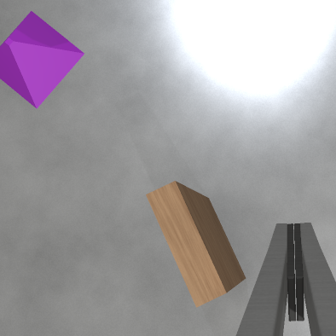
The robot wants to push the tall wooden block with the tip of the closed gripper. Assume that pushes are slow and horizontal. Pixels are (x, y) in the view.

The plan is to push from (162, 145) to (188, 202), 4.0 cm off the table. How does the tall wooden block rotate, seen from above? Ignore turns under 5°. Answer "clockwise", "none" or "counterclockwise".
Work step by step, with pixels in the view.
In the view, it goes mostly down.
The center of mass is at (203, 243).
The push's line passes through the center of mass.
Pushing down, through the center of mass, slides it with almost no turn.
Answer: none
